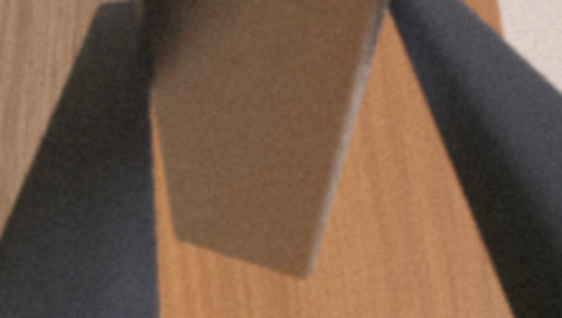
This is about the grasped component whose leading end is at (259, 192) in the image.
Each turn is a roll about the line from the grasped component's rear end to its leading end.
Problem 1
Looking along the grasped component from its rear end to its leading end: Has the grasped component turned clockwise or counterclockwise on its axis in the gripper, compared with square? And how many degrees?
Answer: 22° clockwise

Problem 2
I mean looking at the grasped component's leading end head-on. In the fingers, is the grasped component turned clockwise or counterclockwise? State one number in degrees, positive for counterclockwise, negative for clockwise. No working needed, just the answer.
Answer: 22
